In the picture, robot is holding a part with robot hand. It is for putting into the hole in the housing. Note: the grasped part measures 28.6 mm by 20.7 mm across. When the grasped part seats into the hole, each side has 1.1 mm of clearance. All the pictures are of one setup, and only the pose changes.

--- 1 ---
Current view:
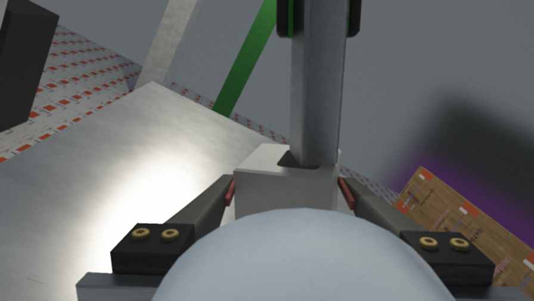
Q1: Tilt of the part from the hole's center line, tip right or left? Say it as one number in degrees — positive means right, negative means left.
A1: 0
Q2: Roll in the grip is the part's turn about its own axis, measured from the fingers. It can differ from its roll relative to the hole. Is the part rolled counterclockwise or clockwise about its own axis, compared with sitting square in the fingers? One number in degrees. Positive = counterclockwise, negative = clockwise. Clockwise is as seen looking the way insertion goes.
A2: 12
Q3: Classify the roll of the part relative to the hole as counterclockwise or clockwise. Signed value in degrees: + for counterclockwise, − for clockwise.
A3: 26
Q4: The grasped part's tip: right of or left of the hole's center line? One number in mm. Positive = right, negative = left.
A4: 5.7
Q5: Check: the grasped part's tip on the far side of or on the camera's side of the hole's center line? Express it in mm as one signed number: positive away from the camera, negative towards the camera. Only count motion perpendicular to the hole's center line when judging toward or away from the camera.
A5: 1.2
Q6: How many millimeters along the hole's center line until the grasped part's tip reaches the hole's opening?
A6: 1.5 mm

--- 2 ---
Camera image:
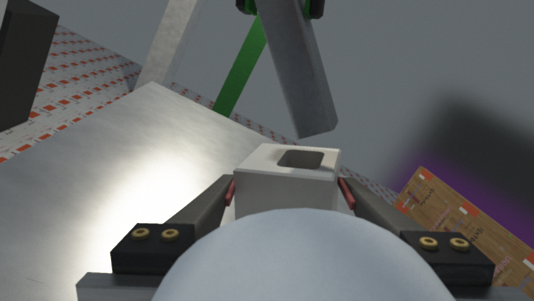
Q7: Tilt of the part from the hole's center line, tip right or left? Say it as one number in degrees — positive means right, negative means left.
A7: 18
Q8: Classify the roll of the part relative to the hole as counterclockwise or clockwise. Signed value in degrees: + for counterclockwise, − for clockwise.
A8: 0
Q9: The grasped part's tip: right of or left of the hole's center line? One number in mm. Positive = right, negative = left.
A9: 8.6
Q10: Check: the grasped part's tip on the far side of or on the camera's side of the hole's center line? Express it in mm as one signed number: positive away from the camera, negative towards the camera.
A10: 3.7
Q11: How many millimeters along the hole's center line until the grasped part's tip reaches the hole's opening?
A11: 15.7 mm

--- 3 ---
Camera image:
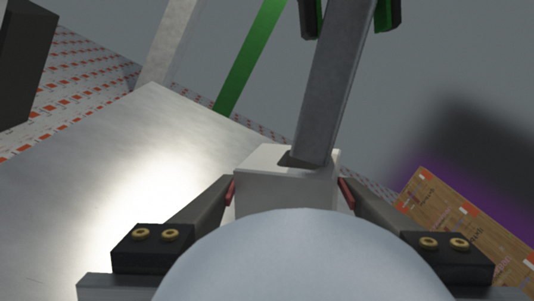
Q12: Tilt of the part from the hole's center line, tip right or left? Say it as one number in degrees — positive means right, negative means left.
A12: -12
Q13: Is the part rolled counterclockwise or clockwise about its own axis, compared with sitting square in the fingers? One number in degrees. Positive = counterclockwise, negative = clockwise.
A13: -23
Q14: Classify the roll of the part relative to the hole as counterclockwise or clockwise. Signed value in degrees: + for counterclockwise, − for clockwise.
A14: 0
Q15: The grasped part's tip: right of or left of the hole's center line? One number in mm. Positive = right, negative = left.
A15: 5.3
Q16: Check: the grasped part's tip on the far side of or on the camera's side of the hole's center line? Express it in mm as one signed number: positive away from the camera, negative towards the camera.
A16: -1.1
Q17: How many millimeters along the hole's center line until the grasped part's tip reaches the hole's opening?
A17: 3.6 mm

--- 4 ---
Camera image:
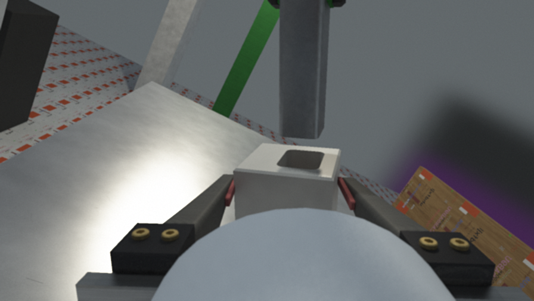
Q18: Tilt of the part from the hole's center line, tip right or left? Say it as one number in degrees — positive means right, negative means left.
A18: 0
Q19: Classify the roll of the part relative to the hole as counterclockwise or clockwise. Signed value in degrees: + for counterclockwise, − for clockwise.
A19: 0
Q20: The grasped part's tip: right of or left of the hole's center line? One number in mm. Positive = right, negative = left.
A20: 0.0
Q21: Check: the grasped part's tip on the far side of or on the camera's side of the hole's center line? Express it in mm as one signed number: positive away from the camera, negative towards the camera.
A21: 0.0
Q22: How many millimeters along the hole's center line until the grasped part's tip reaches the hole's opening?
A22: 15.6 mm

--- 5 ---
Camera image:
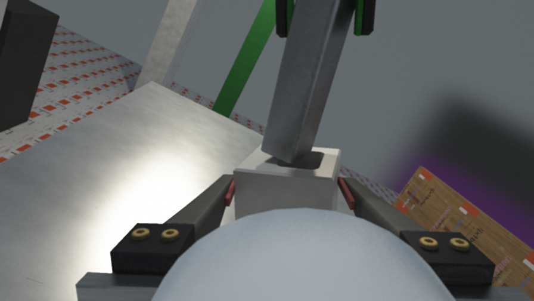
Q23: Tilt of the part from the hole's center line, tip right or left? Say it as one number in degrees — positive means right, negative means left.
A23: -13
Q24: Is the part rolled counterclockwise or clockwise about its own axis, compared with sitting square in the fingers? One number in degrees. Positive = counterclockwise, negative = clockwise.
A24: -21
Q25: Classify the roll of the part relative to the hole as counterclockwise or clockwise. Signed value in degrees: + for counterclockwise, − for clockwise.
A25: -14
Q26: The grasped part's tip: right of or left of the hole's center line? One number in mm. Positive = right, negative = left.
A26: -8.4
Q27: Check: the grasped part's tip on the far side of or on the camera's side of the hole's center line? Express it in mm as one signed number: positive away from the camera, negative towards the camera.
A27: 3.0
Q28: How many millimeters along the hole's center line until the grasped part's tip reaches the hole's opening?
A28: 3.6 mm

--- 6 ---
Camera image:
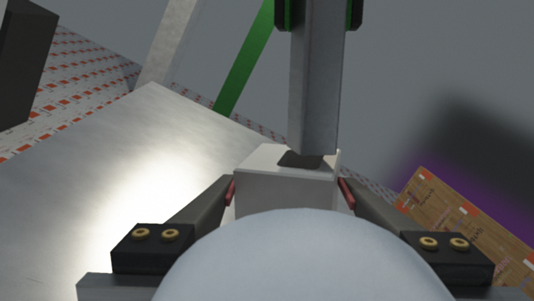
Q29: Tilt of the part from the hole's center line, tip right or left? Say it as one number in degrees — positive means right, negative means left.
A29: -1
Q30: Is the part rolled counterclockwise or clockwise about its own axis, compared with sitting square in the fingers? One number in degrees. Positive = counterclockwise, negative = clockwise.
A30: 22
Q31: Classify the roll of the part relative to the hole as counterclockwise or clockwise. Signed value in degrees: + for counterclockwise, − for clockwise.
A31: 28
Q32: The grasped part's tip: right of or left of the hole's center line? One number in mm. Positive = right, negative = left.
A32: 4.5
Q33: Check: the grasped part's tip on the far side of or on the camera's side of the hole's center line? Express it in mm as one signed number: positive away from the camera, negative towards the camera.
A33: -0.3
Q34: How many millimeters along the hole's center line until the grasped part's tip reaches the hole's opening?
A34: 5.4 mm

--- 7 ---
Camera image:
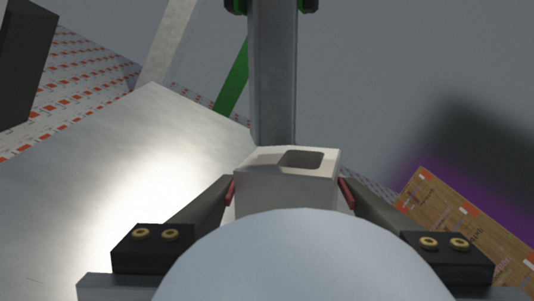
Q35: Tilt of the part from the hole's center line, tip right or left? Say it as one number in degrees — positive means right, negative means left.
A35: 0
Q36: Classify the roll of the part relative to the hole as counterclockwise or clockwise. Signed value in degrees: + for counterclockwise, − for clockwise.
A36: 26
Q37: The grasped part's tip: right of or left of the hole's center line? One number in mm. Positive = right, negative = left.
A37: -16.7
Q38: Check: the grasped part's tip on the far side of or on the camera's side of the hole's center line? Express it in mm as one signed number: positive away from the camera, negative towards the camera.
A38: -3.5
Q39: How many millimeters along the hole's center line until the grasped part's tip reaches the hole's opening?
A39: 12.5 mm

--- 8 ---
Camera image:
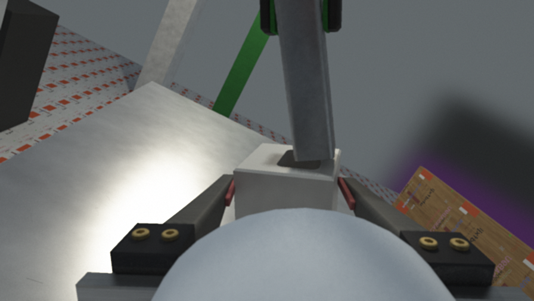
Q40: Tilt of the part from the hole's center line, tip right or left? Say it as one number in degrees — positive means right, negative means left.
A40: 8
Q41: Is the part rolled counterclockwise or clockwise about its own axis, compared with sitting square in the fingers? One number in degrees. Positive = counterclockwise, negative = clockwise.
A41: 4
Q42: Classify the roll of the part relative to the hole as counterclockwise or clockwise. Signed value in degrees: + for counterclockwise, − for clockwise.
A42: 4
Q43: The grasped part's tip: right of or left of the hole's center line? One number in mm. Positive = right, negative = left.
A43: 7.6
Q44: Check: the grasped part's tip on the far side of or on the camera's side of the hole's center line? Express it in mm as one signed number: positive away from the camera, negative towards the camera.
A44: -1.4
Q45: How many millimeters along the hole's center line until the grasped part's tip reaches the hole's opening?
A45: 4.3 mm
